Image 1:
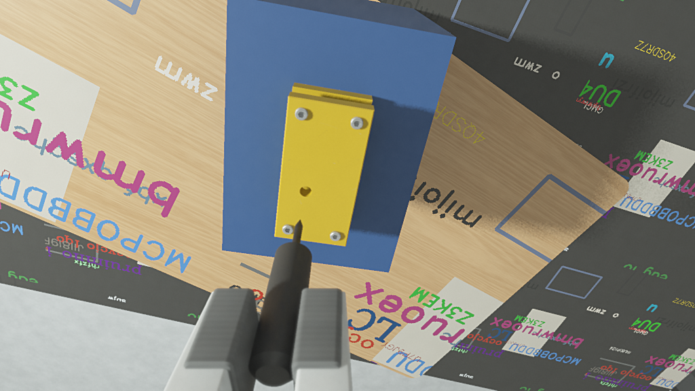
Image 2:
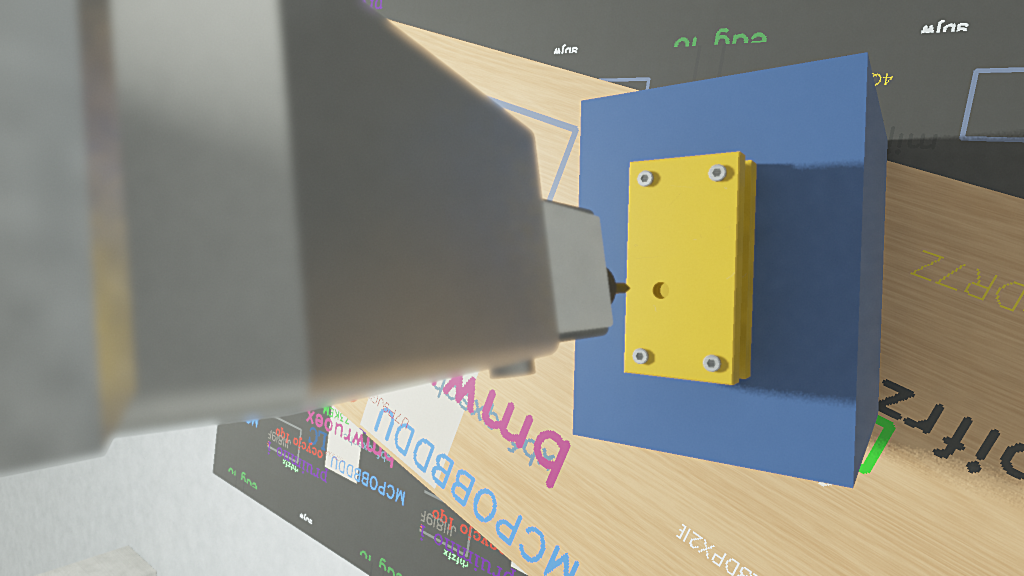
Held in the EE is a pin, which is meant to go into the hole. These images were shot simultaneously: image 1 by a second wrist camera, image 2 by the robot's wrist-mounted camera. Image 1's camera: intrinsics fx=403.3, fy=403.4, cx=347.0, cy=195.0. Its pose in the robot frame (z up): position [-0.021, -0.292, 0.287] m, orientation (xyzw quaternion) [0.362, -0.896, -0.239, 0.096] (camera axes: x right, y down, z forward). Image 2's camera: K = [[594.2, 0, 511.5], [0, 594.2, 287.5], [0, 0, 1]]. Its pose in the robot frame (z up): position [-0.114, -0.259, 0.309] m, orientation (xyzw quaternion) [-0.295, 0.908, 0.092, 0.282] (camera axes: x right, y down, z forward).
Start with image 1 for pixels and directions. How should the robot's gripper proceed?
It's lined up and straight, so guide it straight in.
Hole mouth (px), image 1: (305, 191)
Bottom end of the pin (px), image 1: (300, 219)
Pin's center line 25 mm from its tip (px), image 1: (292, 265)
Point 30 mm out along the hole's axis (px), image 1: (297, 234)
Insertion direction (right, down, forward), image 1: [0.00, -0.50, 0.87]
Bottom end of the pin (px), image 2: (629, 288)
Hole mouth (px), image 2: (660, 290)
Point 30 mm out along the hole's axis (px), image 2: (616, 290)
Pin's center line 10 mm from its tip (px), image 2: (613, 288)
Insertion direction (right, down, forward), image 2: [0.57, 0.00, 0.82]
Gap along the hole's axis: 22 mm
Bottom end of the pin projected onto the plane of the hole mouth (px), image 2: (660, 288)
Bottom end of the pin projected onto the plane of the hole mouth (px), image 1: (305, 190)
